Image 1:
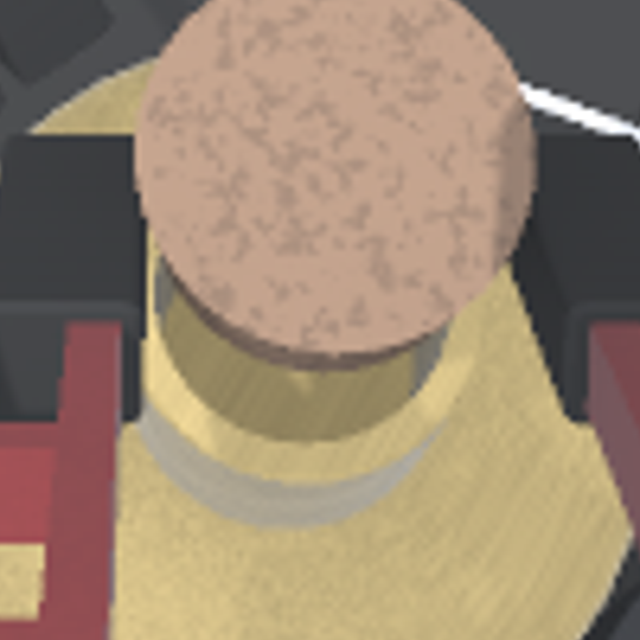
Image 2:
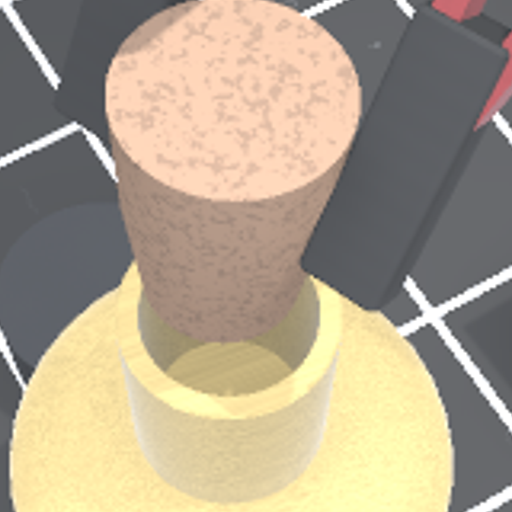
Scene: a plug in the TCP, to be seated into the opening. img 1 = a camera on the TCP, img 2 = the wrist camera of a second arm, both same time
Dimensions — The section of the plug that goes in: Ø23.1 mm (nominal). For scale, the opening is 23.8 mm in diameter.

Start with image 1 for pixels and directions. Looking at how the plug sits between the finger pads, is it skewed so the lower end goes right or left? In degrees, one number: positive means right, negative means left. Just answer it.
1.1

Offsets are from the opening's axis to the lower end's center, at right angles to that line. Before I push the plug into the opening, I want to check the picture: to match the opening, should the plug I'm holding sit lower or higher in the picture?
lower

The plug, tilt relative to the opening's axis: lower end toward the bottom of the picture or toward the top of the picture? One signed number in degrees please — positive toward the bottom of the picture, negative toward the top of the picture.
-3.2

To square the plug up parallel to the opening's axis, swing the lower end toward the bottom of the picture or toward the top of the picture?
Down

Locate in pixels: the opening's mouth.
(303, 291)

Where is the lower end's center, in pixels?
(311, 240)

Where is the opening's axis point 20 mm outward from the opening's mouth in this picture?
(317, 234)

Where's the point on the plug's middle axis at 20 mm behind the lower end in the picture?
(324, 190)

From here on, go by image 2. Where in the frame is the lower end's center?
(221, 272)

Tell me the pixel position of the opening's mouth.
(228, 312)

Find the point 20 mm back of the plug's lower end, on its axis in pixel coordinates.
(227, 172)

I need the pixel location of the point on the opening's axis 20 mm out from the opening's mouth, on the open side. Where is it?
(227, 231)

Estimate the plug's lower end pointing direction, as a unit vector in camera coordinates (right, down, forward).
[-0.02, 0.41, 0.91]

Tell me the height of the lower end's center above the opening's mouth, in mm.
12

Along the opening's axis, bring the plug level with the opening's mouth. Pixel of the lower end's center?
(222, 319)

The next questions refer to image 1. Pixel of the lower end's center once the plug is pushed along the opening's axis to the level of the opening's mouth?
(303, 275)
